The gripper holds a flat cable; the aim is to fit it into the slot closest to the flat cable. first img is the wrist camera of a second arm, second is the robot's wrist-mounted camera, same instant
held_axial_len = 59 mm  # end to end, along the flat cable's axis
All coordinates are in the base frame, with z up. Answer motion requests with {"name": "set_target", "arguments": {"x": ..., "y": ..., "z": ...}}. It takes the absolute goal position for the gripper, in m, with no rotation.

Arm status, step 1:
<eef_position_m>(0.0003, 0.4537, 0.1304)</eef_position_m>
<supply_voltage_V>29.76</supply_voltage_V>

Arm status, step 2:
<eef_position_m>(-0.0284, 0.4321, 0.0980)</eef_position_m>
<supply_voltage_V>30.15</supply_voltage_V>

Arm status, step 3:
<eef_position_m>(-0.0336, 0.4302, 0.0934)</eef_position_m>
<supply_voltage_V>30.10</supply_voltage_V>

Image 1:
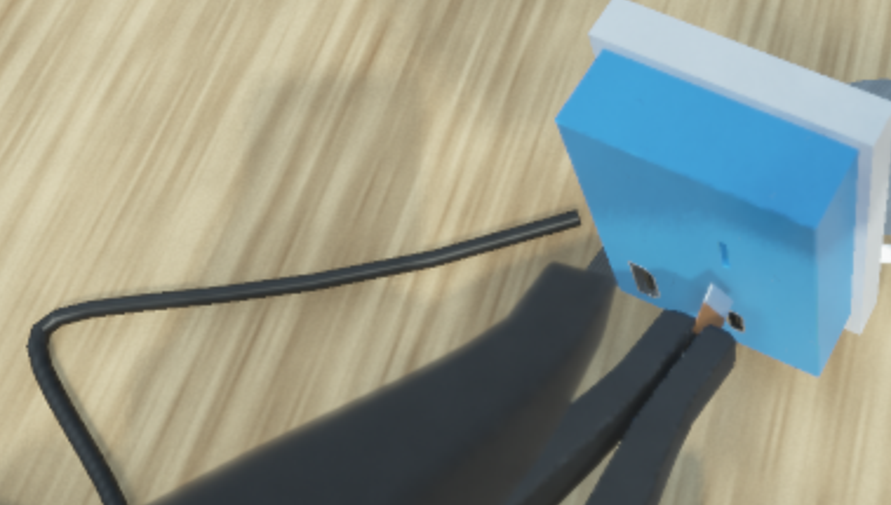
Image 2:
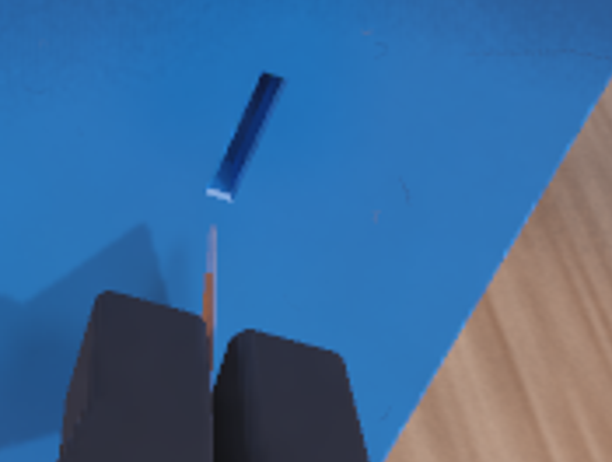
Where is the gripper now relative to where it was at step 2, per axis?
(-0.0052, -0.0019, -0.0046)
